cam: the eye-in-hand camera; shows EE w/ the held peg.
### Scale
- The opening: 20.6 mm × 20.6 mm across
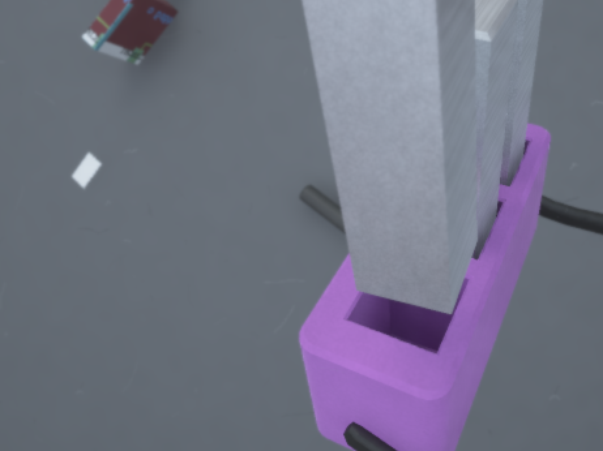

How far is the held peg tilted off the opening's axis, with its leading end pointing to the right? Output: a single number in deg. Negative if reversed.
3

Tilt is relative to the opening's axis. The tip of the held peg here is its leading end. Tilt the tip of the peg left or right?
Left

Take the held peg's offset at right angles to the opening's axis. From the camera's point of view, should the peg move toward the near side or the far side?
Toward the far side.

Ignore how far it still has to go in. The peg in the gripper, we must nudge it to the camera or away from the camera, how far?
Away from the camera, 8 mm.

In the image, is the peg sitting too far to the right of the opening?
Yes

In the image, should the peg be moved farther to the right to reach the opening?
No

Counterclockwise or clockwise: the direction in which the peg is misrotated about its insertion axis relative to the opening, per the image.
counterclockwise

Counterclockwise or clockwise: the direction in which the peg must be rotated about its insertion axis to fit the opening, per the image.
clockwise

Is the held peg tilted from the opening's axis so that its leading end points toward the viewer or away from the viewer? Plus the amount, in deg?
toward, 1°

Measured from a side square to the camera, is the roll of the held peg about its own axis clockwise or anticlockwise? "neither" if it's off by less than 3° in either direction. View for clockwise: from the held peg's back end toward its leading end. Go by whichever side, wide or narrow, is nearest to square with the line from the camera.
clockwise

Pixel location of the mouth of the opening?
(409,297)

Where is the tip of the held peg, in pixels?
(419,268)

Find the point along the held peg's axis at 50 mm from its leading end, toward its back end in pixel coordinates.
(397,40)

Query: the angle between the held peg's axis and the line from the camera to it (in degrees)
41°

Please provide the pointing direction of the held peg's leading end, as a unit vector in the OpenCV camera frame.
[0.10, 0.80, 0.60]

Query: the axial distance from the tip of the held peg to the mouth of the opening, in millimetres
19 mm

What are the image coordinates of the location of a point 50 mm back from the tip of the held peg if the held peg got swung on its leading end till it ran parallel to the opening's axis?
(417,43)

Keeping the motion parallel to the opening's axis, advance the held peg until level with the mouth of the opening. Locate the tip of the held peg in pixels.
(419,326)

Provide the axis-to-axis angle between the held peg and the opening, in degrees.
4°
